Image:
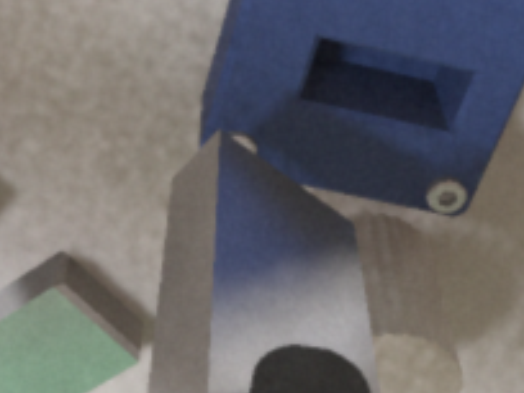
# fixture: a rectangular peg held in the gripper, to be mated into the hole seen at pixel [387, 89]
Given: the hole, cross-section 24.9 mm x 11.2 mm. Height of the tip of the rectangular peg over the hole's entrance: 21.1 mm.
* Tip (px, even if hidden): [264, 196]
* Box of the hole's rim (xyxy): [299, 40, 476, 135]
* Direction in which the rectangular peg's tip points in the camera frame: [-0.03, -0.46, 0.89]
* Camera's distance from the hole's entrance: 16.0 cm
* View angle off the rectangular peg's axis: 35°
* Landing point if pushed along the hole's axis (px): [261, 114]
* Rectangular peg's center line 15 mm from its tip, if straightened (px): [266, 268]
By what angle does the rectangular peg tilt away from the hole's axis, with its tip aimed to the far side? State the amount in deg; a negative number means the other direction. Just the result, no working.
+2
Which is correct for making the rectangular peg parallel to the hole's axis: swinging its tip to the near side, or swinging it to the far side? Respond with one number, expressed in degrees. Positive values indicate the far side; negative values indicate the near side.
-2
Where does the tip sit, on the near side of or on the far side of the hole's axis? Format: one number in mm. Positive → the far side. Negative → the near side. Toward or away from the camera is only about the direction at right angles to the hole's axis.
+1
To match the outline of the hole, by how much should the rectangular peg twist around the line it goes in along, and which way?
Anticlockwise, 25°.
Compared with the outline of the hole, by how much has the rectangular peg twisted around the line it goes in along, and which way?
Clockwise, 25°.
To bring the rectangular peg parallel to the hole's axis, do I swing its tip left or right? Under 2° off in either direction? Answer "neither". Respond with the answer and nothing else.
neither
